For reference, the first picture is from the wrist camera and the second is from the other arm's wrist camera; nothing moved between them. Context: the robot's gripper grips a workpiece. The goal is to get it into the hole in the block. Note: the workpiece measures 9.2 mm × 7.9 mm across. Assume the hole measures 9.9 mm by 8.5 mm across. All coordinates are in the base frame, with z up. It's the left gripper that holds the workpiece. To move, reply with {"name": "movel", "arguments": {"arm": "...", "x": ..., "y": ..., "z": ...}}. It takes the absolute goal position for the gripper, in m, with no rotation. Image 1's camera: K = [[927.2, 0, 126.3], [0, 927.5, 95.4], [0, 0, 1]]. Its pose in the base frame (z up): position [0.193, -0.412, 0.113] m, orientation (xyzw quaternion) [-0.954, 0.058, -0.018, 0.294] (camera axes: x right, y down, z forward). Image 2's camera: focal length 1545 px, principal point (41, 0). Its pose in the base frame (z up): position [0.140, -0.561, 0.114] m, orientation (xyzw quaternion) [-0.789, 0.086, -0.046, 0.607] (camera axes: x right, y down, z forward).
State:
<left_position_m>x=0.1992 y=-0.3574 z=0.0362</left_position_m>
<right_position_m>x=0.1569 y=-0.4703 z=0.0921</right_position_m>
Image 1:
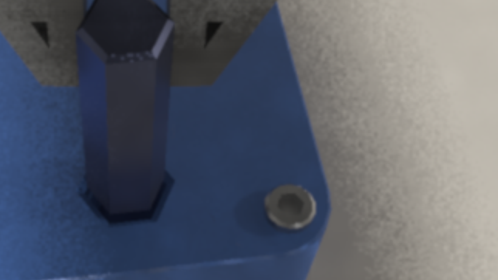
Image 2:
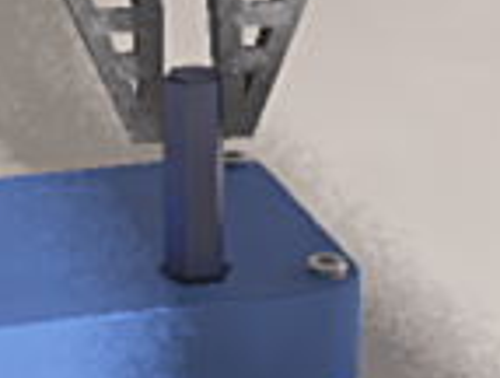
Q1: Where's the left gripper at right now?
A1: x=0.1992 y=-0.3574 z=0.0362
